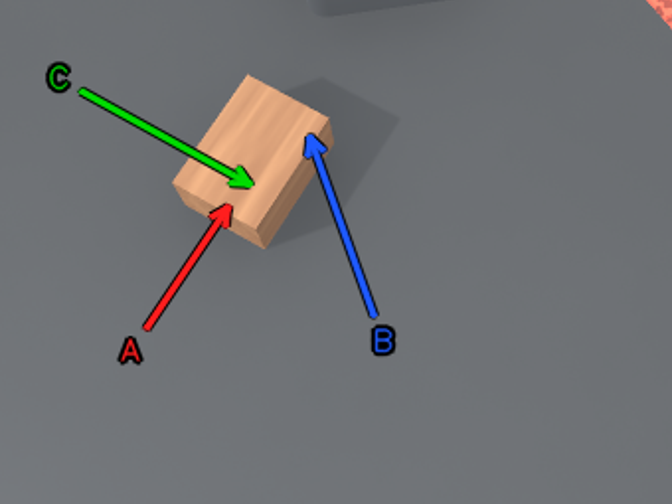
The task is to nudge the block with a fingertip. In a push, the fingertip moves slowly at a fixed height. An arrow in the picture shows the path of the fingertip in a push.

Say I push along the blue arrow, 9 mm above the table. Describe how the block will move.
It slides, and turns counterclockwise by about 30° (seen from above).
